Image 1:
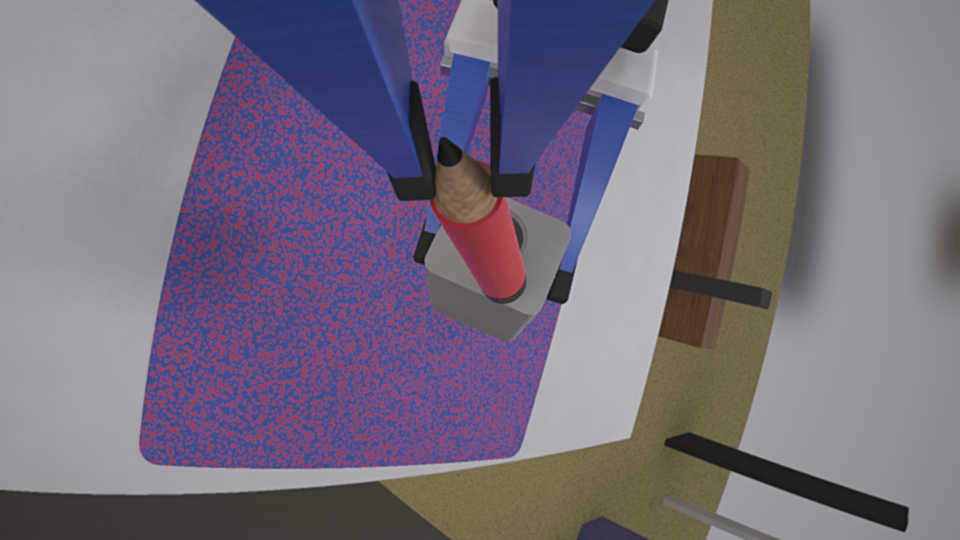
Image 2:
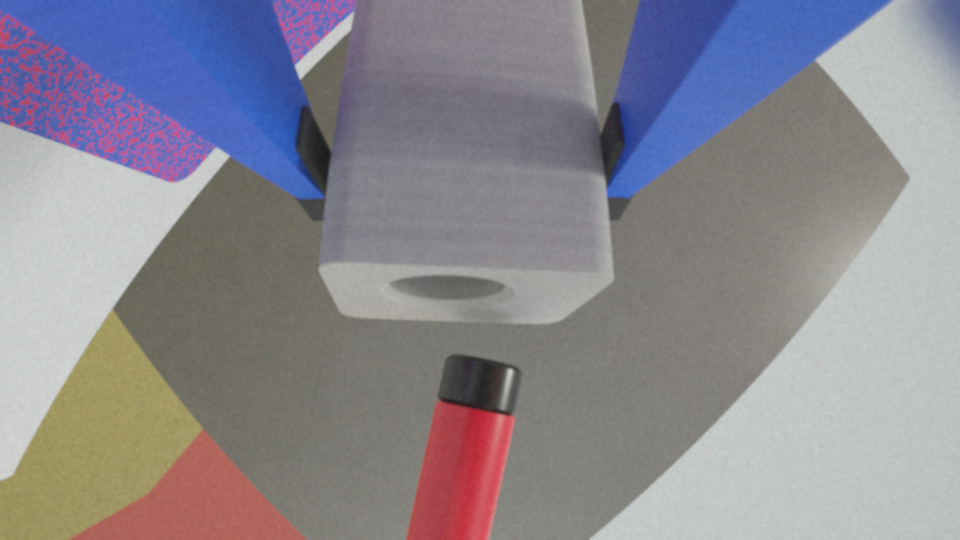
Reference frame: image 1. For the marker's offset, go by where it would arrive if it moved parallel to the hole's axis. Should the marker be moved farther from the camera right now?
Yes
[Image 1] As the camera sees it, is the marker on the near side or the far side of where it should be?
the near side
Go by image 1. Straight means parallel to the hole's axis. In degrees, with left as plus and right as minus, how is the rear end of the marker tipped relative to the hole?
+11°
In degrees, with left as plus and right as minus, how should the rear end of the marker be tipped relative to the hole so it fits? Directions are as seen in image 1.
-11°
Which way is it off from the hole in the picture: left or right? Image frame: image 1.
Right
